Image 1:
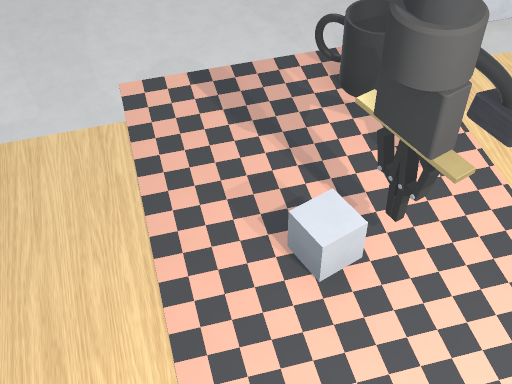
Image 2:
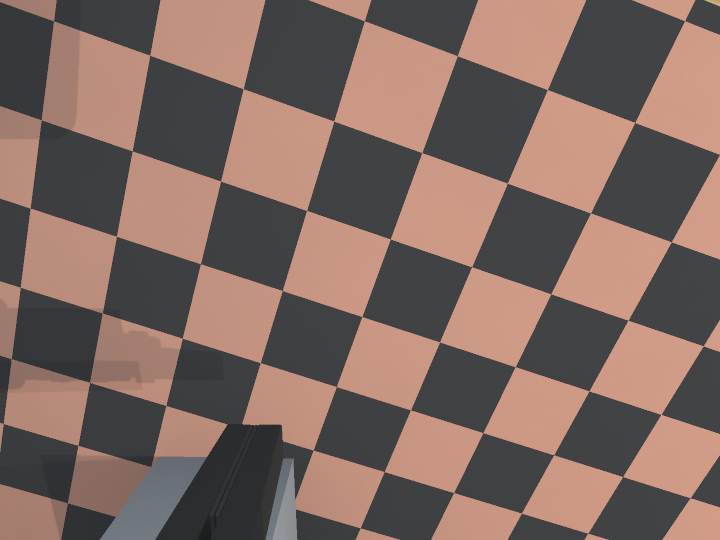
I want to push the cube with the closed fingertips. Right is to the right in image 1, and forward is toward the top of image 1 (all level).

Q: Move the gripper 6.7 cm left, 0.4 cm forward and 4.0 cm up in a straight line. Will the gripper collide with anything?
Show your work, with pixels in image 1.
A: Path of the gripper's tip: (394, 215) to (324, 182)
Height above the table: 3.6 cm to 7.6 cm
Nothing is in the way.
Answer: No.
